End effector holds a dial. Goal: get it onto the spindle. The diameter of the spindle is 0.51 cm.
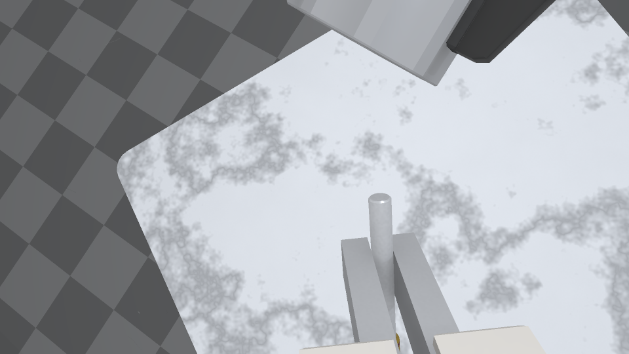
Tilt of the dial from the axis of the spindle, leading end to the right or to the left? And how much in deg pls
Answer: 33° left

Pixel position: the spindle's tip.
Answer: (379, 197)

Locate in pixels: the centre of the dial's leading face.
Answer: (362, 45)

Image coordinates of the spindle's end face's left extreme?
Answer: (368, 197)

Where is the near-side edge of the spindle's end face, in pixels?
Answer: (380, 201)

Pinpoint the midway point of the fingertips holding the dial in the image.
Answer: (375, 12)

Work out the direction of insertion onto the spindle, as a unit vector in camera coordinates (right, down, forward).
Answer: [0.10, 0.93, 0.35]

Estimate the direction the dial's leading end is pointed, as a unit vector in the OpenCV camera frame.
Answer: [-0.46, 0.82, 0.33]

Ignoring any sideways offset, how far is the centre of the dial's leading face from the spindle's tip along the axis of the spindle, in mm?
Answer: 32.3 mm

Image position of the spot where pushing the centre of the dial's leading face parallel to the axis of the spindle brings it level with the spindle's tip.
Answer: (370, 196)

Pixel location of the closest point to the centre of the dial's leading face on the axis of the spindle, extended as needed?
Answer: (372, 44)

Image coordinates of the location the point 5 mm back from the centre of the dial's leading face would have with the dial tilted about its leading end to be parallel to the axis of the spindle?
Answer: (360, 18)
